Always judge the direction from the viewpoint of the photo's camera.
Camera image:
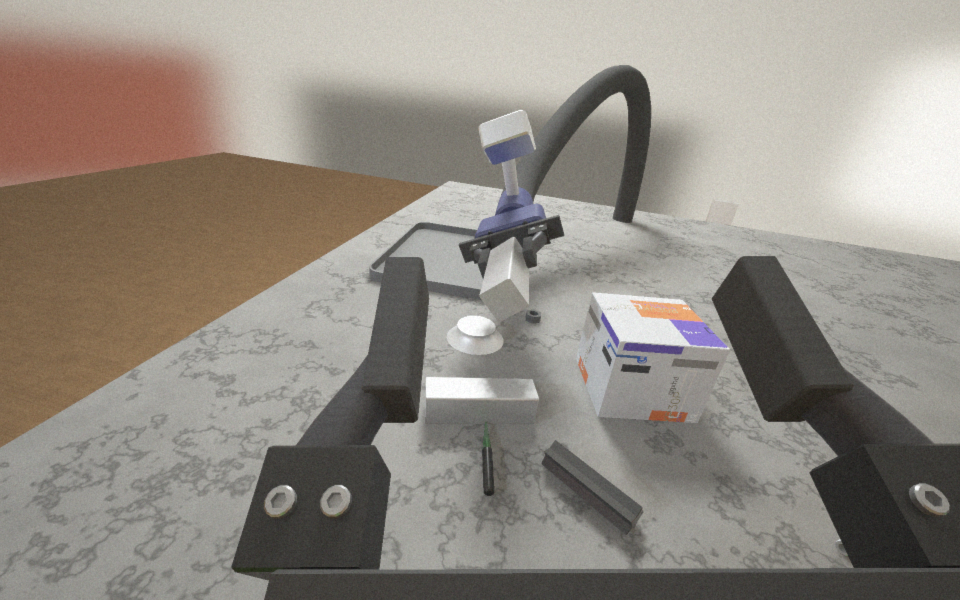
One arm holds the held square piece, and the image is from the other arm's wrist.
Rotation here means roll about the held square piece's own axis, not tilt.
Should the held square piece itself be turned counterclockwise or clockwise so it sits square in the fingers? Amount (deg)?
16° clockwise

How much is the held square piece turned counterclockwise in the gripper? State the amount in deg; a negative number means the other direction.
+16
